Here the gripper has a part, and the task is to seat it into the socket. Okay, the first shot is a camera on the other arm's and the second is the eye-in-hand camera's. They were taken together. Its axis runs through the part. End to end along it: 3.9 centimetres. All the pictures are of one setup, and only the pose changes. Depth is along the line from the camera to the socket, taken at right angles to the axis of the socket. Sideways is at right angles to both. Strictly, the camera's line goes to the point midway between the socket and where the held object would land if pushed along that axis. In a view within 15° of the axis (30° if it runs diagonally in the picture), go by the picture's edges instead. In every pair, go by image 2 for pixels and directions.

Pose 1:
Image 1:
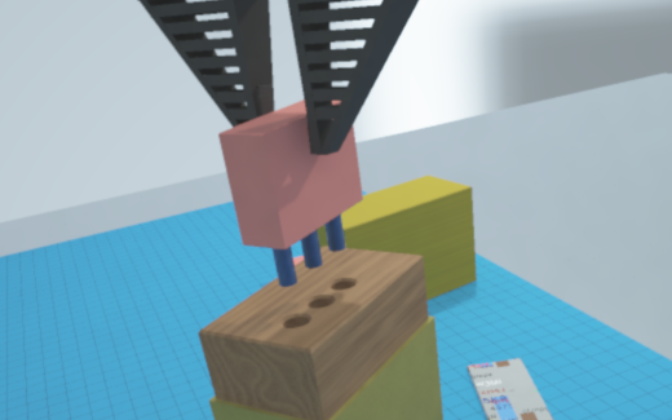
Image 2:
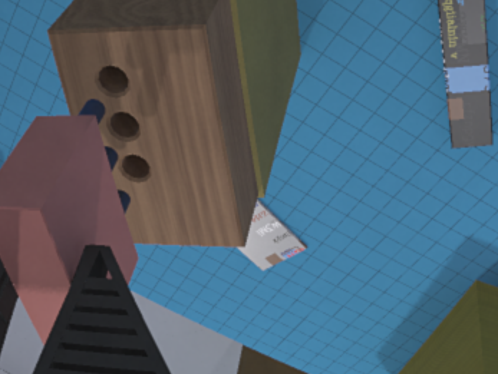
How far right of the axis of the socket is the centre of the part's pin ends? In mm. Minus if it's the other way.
0.0

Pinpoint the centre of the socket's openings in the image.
(123, 126)

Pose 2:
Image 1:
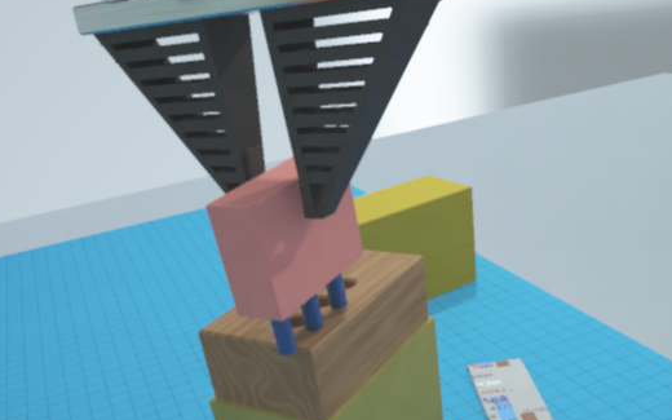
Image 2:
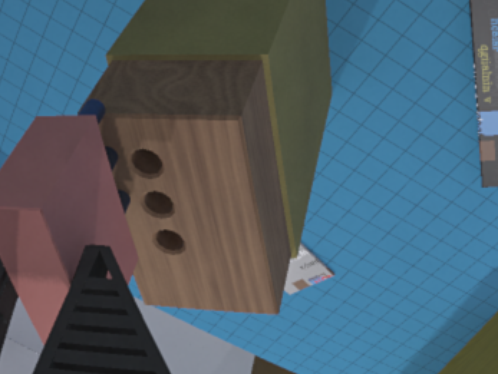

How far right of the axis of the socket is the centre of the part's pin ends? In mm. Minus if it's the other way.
-14.8

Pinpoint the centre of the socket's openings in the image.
(157, 204)

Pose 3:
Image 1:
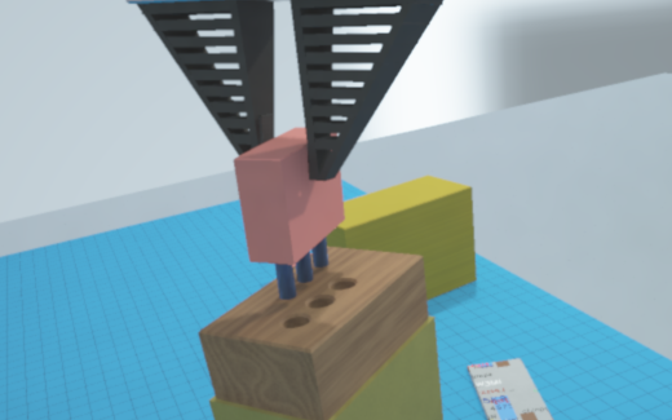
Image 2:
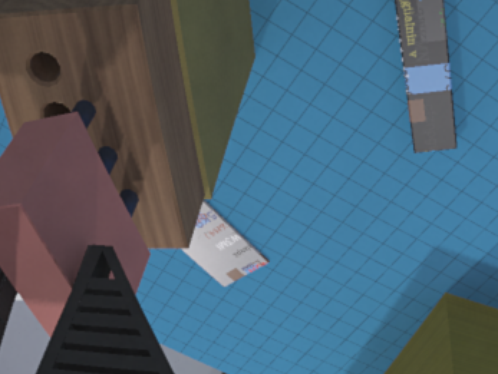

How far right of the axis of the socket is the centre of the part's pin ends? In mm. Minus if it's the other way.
13.8

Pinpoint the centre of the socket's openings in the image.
(57, 118)

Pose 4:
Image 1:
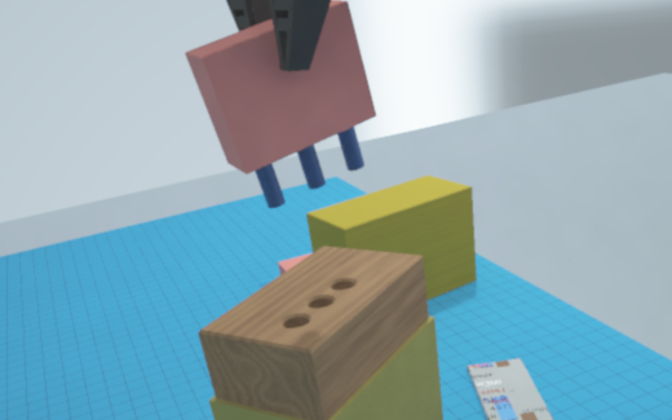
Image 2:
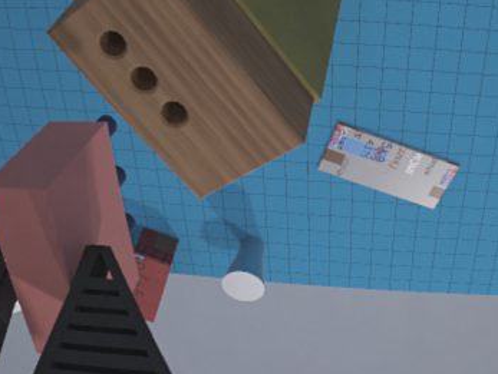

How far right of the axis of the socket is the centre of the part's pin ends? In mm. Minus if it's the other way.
5.1

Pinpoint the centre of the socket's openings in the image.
(142, 80)

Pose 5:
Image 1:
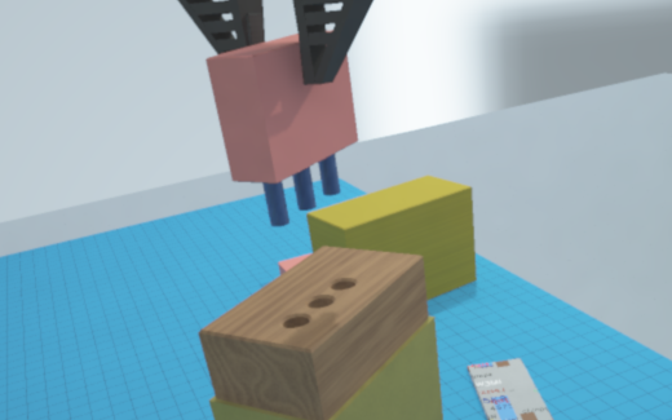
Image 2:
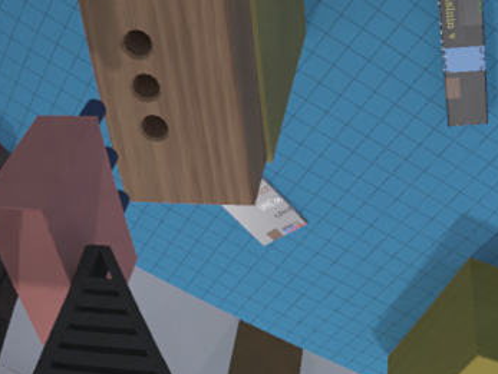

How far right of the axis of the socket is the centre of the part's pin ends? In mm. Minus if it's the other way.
0.0

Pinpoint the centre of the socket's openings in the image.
(145, 87)

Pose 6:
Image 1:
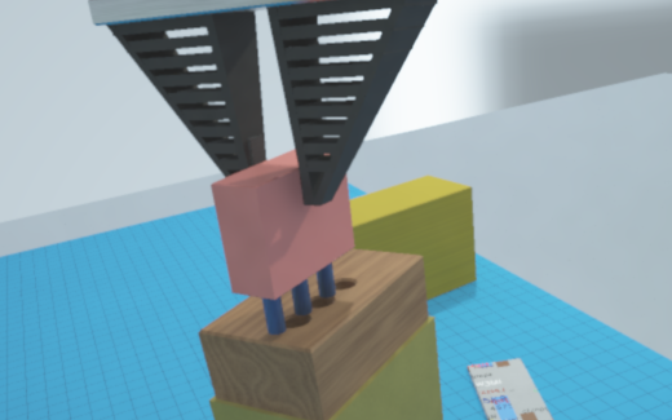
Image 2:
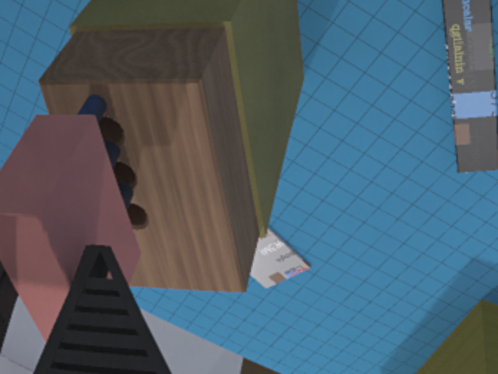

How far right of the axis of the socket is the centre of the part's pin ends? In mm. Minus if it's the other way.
-4.5

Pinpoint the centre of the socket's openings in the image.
(119, 176)
